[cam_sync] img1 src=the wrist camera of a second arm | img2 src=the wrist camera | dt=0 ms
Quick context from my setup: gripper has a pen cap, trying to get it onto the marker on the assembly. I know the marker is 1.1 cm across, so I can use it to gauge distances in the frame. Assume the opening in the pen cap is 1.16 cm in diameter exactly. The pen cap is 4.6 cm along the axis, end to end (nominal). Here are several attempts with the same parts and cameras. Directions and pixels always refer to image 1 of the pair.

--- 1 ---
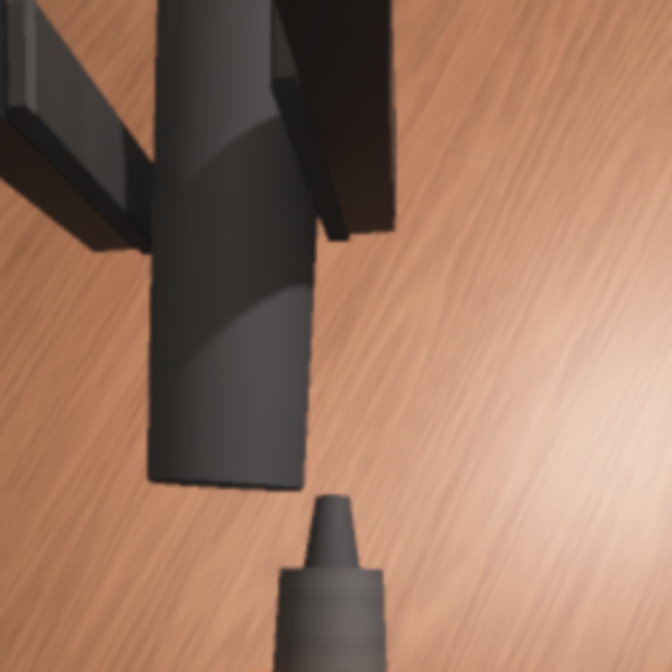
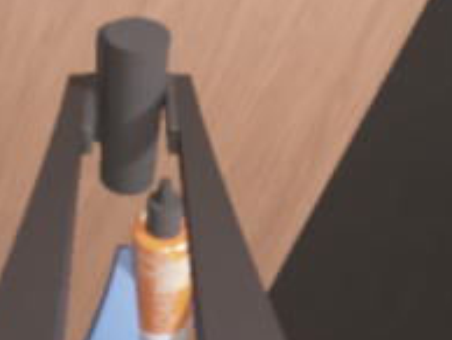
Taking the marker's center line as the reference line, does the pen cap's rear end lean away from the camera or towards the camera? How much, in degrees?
towards, 7 degrees

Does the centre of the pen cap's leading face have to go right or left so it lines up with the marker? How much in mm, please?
right, 10.3 mm

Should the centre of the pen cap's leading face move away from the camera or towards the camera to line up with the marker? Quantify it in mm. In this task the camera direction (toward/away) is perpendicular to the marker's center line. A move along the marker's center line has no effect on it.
towards, 2.9 mm

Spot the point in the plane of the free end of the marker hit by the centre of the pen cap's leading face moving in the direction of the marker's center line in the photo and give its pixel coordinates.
[226, 498]

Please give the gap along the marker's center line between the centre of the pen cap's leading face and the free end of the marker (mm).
1.1 mm

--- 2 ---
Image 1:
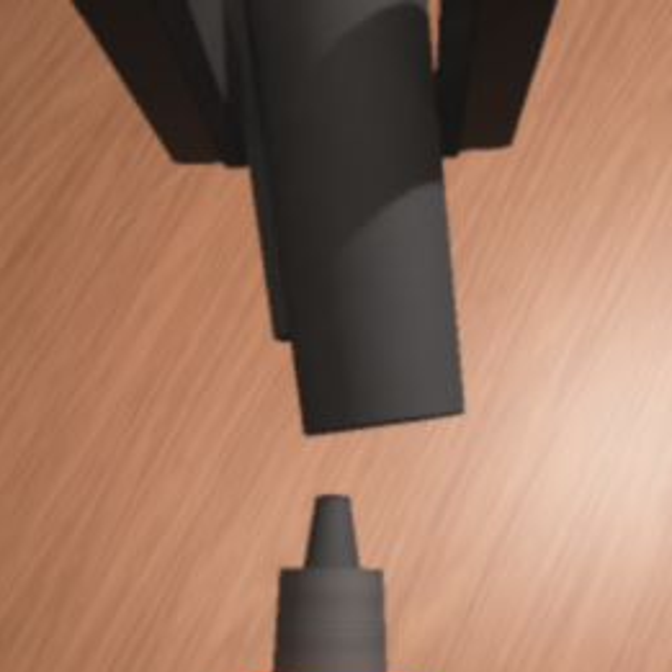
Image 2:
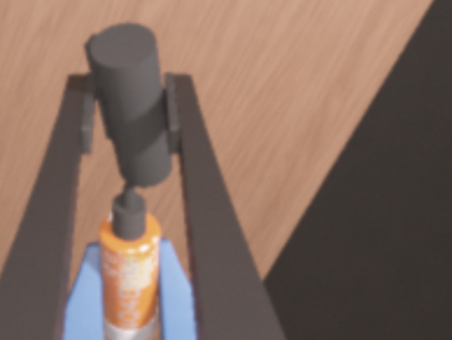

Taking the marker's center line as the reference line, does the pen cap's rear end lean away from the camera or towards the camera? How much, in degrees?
towards, 13 degrees

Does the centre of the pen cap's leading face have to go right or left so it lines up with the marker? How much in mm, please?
left, 4.7 mm

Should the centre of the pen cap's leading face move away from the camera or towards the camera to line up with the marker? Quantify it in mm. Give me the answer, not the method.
0.0 mm

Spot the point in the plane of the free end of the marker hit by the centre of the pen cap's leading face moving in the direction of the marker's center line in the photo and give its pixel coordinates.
[382, 497]

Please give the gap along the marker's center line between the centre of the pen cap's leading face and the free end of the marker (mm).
6.7 mm

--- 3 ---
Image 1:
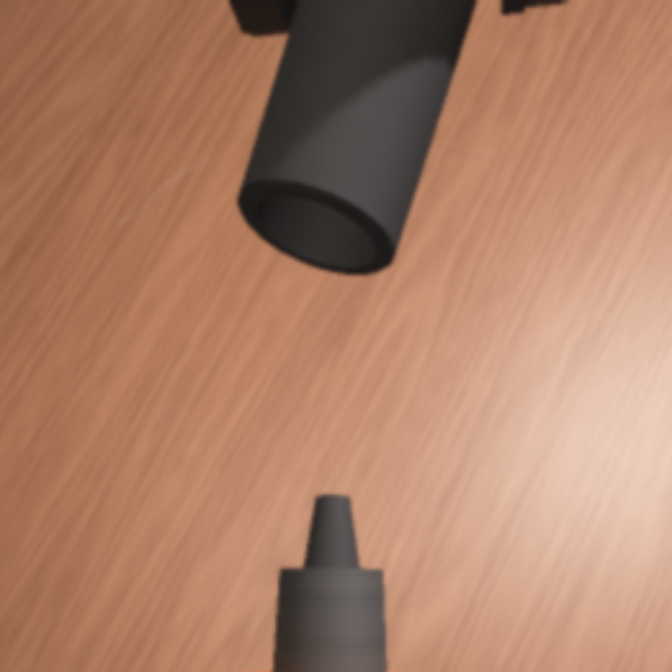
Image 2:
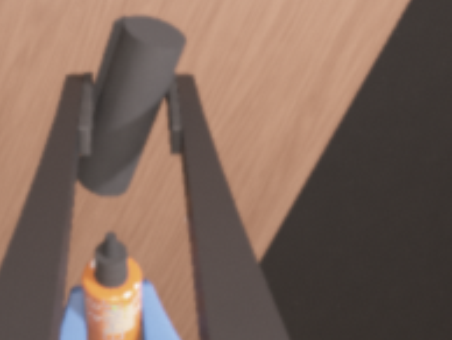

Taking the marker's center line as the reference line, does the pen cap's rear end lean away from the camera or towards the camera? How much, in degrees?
towards, 1 degree

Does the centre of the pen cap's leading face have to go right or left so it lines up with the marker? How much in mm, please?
right, 2.0 mm

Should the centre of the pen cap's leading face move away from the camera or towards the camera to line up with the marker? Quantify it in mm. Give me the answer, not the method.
away, 1.5 mm

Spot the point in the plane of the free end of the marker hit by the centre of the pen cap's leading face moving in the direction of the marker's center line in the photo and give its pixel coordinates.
[311, 494]

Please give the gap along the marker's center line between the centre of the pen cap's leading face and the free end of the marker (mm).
23.9 mm

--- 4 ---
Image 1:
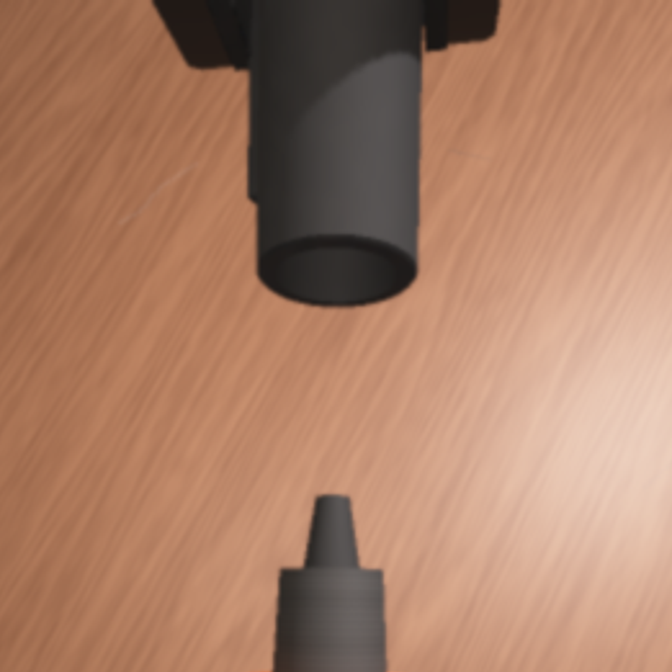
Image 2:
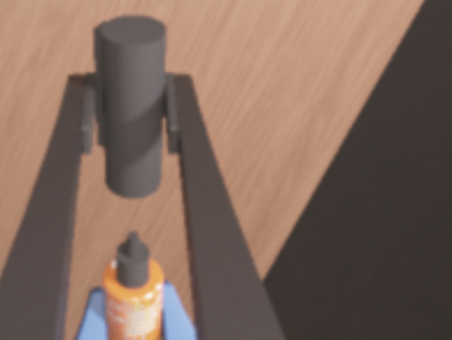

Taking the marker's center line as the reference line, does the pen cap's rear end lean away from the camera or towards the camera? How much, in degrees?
0 degrees

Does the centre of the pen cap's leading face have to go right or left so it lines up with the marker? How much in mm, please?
0.0 mm

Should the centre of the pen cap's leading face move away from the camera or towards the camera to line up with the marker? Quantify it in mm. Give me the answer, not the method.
0.0 mm

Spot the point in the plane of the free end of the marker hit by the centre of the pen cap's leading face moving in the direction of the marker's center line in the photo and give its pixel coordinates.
[332, 497]

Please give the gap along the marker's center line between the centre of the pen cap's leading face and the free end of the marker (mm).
20.7 mm

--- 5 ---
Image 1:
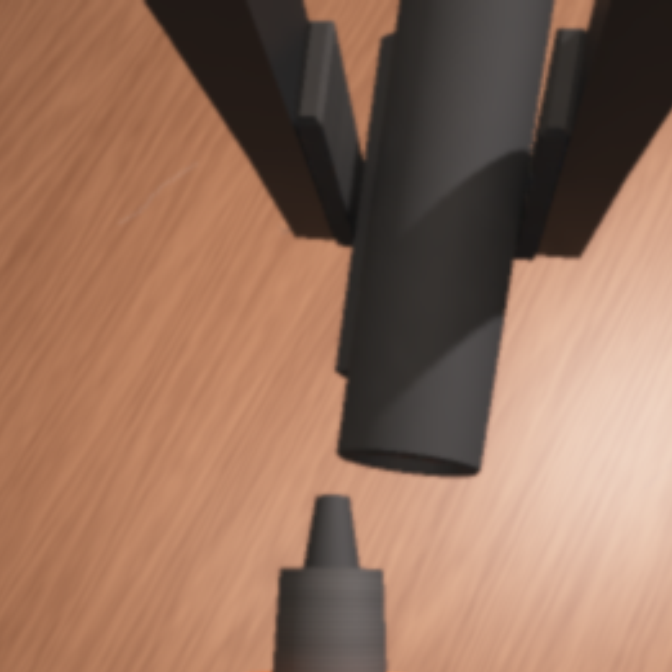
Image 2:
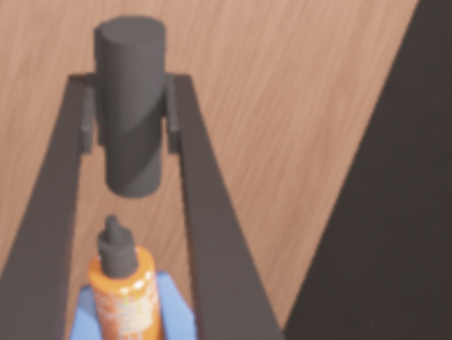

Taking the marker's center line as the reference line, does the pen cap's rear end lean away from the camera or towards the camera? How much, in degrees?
towards, 4 degrees

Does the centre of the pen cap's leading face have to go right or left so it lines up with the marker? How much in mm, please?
left, 7.4 mm

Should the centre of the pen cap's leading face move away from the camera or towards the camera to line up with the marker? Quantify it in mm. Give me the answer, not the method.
towards, 8.5 mm

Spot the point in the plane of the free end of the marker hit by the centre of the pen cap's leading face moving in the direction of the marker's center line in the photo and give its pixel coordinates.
[406, 509]

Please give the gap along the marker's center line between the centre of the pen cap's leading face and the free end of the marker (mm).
4.6 mm
